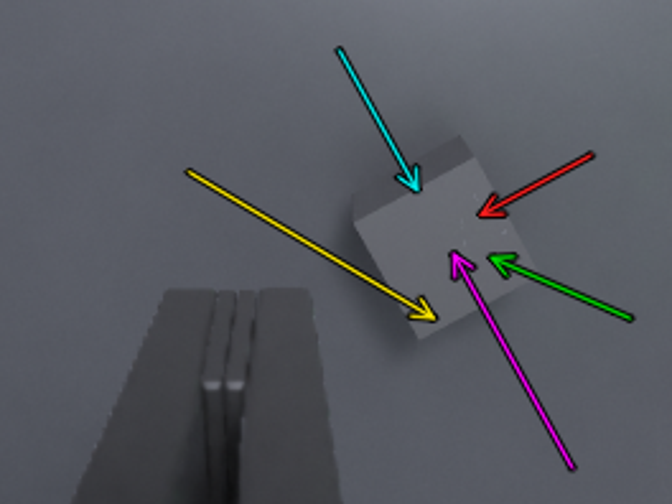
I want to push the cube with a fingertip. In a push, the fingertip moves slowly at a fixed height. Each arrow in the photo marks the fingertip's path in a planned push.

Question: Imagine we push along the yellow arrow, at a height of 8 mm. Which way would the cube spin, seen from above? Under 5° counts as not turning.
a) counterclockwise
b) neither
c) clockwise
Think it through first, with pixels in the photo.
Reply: The push goes from (188, 171) to (433, 317).
In the photo, it goes mostly right.
The center of mass is at (440, 232). Projected to the push's height, it's at (438, 227).
The push's line passes below the center of mass.
Pushing right, below the center of mass, turns it counterclockwise.
Answer: a
